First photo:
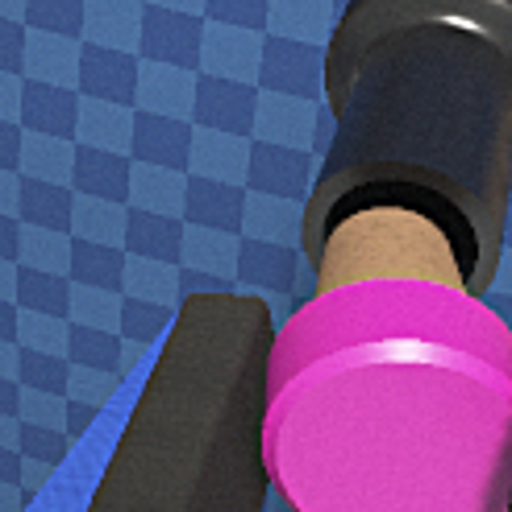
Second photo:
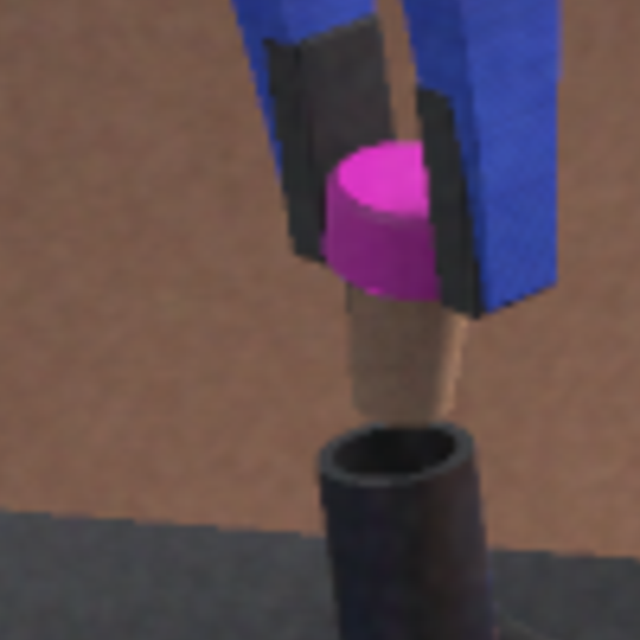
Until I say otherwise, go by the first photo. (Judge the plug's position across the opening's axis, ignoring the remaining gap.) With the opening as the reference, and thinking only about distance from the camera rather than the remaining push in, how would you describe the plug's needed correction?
Further from the camera
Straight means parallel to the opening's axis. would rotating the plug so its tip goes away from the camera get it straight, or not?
no
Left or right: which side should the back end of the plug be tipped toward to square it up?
Left
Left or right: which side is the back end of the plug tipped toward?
Right
